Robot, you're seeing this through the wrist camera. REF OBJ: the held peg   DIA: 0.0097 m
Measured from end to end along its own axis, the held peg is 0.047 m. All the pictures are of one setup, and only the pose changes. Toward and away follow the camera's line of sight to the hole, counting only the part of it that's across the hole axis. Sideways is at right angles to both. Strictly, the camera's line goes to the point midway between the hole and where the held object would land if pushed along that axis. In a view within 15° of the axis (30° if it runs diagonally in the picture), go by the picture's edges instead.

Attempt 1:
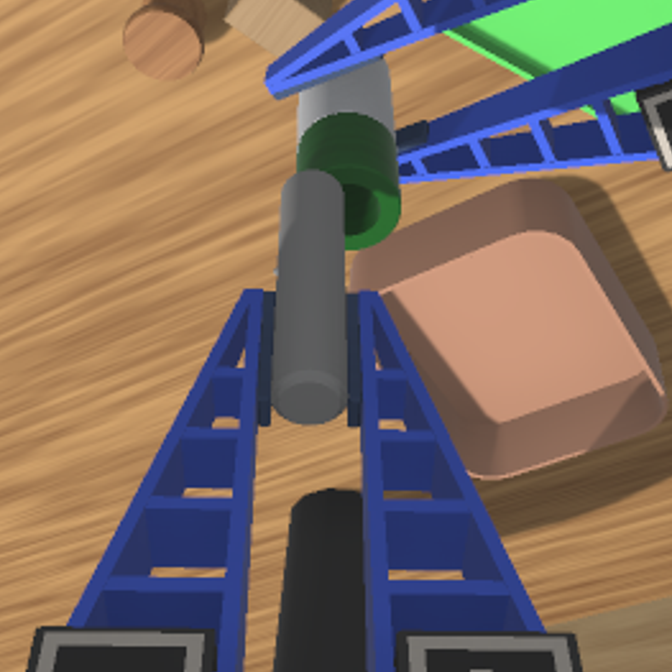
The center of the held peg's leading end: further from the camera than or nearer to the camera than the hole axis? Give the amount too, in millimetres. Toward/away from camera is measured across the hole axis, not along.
Nearer, 5.1 mm
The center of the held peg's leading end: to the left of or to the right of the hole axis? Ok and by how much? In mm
Left, 5.7 mm
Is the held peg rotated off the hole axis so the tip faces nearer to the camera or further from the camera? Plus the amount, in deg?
Further, 1.1°
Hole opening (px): [348, 210]
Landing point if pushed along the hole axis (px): [312, 184]
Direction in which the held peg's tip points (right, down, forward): [0.00, -0.64, 0.77]

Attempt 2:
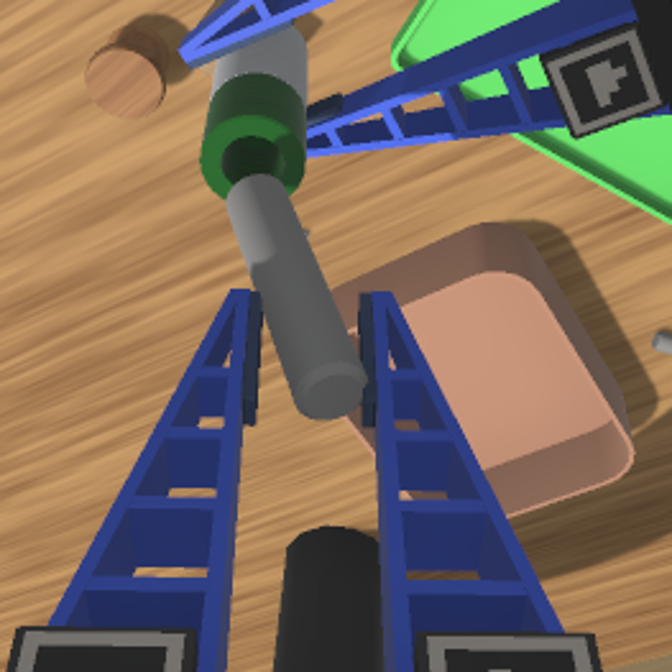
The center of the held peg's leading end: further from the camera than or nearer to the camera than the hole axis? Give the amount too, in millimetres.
Further, 1.0 mm
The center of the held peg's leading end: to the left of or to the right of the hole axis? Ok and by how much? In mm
Right, 0.9 mm
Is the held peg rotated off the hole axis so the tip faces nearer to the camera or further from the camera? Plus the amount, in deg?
Nearer, 0.5°
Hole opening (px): [252, 164]
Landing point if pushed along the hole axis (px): [257, 170]
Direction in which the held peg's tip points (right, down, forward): [-0.25, -0.60, 0.76]

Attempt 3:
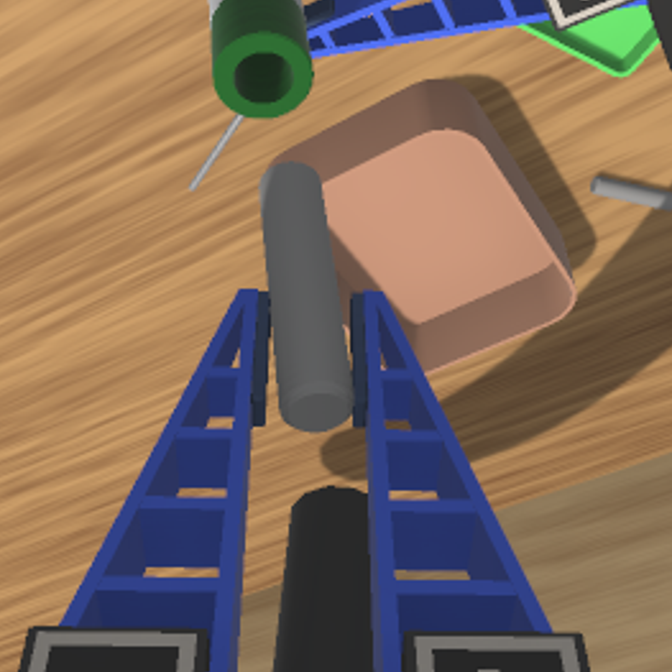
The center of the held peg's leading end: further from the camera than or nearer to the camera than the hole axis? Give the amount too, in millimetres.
Further, 2.8 mm
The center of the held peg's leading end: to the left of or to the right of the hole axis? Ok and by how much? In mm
Right, 2.2 mm
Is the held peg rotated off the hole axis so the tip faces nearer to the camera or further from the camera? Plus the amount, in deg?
0.0°
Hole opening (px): [263, 78]
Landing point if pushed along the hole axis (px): [278, 90]
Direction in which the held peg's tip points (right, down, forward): [-0.10, -0.69, 0.71]

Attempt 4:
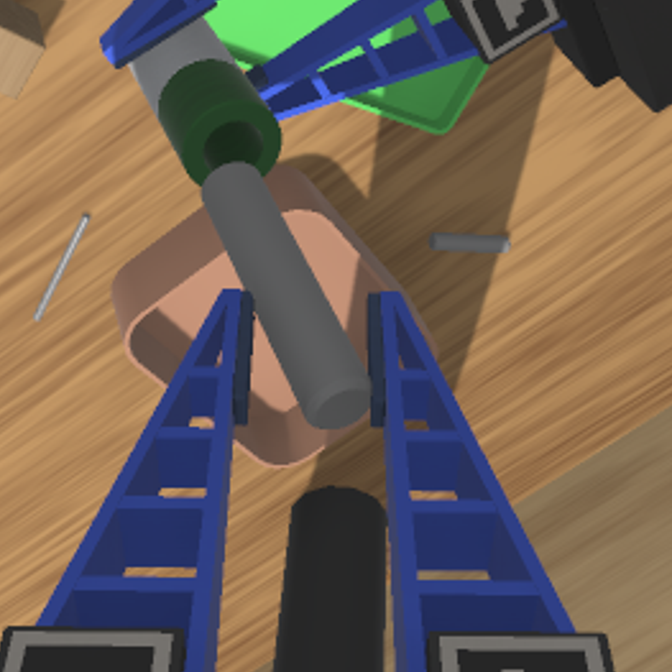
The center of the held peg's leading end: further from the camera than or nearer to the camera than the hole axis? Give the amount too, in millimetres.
Nearer, 3.6 mm
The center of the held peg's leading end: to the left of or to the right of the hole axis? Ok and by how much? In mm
Left, 3.4 mm
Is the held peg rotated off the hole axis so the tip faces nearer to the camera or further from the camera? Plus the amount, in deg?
Nearer, 7.2°
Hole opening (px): [233, 149]
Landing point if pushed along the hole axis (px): [205, 143]
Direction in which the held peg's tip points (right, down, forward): [-0.36, -0.68, 0.64]

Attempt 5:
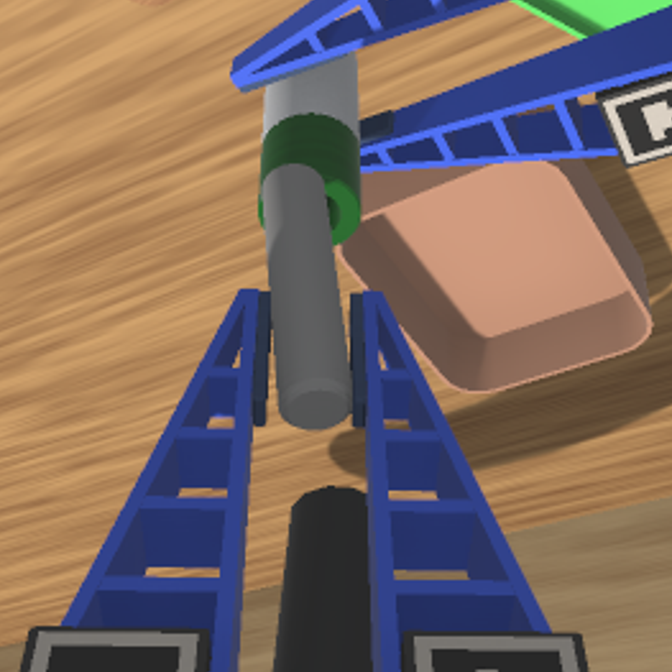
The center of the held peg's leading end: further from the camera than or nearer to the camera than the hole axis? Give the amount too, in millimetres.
Nearer, 9.7 mm
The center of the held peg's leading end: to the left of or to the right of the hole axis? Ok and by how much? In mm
Left, 2.9 mm
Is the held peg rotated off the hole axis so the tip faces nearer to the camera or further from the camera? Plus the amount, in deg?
Further, 4.0°
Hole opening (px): [309, 214]
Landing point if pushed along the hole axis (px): [293, 168]
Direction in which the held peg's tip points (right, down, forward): [-0.08, -0.68, 0.73]
